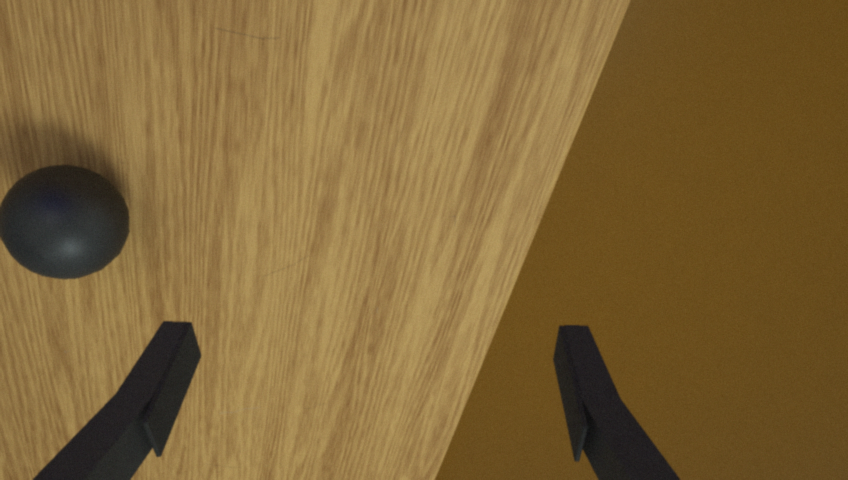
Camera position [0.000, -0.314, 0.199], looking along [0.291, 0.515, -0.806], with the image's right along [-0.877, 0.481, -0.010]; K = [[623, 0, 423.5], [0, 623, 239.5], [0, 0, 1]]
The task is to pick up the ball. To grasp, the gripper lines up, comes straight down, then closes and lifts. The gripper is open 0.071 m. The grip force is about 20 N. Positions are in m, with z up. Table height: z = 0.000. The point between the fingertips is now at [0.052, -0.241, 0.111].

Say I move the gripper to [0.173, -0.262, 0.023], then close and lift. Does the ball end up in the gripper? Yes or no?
Yes
